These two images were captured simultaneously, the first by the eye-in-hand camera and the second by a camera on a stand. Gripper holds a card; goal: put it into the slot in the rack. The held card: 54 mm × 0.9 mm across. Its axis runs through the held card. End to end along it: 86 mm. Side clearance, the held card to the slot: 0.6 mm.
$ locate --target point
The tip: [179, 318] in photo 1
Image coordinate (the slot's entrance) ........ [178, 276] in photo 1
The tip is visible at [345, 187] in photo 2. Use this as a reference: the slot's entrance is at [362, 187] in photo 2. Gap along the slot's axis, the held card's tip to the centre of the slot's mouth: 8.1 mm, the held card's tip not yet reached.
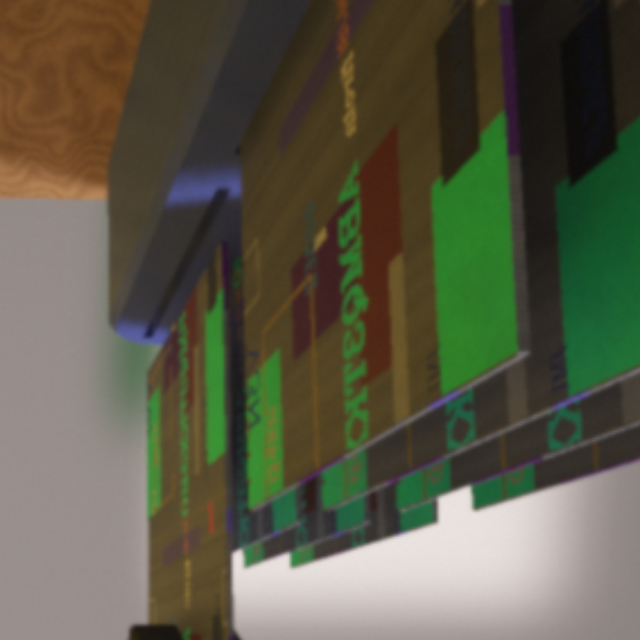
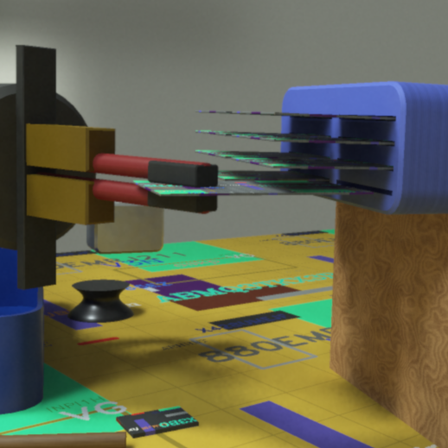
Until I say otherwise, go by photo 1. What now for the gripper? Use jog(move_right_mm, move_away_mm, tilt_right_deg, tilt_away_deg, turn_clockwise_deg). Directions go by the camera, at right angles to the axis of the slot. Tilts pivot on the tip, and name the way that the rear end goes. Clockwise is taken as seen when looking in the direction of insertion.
jog(0.0, 0.0, 0, 0, 0)
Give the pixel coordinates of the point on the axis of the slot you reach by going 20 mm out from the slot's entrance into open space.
[180, 380]
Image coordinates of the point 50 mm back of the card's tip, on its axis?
[182, 585]
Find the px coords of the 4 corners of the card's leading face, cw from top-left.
[218, 245], [224, 245], [151, 369], [147, 369]
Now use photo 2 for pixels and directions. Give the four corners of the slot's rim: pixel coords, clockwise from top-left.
[336, 179], [392, 190], [391, 196], [336, 184]
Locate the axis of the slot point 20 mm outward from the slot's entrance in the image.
[320, 187]
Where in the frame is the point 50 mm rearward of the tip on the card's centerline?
[234, 187]
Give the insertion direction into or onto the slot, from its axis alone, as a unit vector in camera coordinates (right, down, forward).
[0.91, -0.02, 0.42]
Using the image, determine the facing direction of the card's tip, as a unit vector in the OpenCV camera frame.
[0.91, -0.02, 0.42]
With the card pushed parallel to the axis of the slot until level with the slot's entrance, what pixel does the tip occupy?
[362, 187]
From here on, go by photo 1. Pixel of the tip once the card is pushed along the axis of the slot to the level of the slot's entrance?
[178, 276]
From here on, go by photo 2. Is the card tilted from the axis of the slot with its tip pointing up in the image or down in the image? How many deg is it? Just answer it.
0°
